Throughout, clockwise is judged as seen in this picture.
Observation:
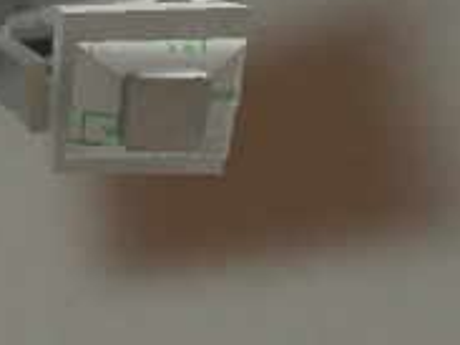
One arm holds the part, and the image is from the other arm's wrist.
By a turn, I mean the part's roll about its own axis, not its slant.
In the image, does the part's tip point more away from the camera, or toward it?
Toward
